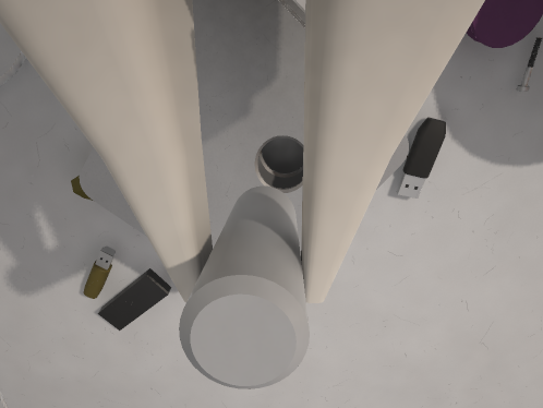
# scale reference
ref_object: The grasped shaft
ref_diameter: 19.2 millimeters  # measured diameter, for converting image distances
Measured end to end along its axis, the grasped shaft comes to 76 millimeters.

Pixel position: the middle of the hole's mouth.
x=282, y=165
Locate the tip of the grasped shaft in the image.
x=264, y=217
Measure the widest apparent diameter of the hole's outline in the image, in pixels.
52
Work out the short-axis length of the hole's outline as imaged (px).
51
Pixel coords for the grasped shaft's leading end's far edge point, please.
x=261, y=241
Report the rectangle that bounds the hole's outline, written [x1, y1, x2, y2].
[257, 138, 308, 190]
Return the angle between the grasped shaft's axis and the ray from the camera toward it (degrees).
13.4
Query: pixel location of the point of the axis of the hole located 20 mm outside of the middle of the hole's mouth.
x=280, y=184
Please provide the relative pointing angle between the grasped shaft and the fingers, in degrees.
83.3
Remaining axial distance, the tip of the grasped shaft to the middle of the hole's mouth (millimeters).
43.0 mm
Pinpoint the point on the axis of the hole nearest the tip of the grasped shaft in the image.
x=277, y=211
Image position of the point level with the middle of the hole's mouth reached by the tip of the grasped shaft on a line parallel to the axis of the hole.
x=272, y=170
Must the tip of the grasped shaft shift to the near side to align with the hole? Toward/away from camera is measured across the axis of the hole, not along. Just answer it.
yes
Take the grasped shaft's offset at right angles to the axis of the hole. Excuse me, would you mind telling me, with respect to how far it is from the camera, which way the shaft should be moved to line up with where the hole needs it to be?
Nearer the camera
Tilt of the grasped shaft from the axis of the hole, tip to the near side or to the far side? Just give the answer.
far side
